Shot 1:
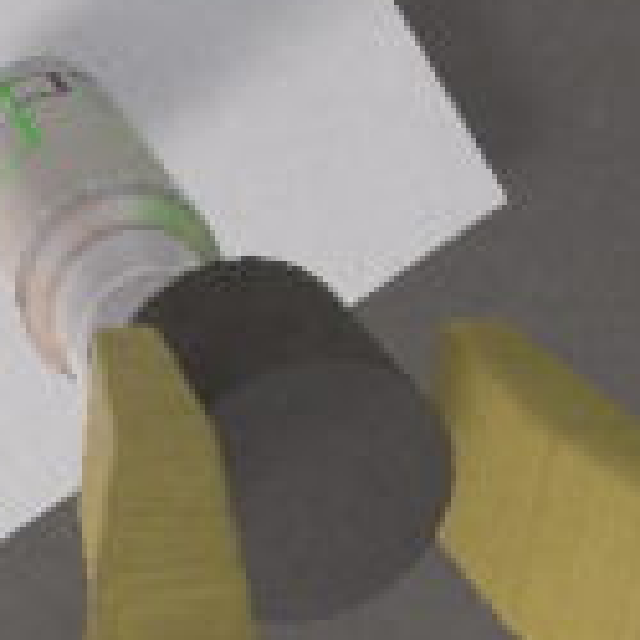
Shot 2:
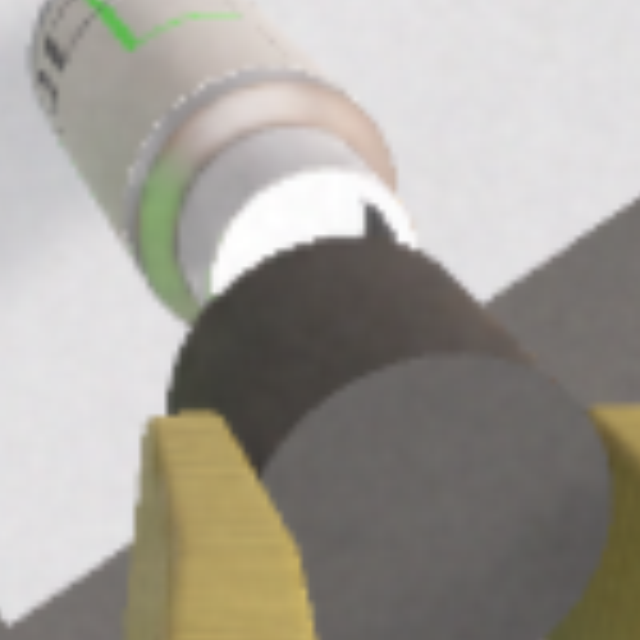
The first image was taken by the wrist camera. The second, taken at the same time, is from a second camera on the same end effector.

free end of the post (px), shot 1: (154,345)
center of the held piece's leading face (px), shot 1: (231,378)
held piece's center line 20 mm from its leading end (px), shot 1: (299,482)
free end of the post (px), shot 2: (314,274)
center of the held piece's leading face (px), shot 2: (325,392)
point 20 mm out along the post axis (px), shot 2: (394,374)
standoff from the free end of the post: 15.2 mm
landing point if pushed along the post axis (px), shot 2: (270,315)
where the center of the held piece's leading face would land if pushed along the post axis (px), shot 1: (188,314)

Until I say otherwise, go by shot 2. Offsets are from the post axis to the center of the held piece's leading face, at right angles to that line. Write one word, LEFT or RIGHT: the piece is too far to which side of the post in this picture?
LEFT

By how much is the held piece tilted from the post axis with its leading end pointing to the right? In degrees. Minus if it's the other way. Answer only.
0.0

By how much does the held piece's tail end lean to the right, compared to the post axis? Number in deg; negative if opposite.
0.0

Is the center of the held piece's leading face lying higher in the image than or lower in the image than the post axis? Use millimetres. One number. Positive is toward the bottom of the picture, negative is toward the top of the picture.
2.7

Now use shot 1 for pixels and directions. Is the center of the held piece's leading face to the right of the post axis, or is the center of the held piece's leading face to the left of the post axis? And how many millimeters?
right, 2.5 mm
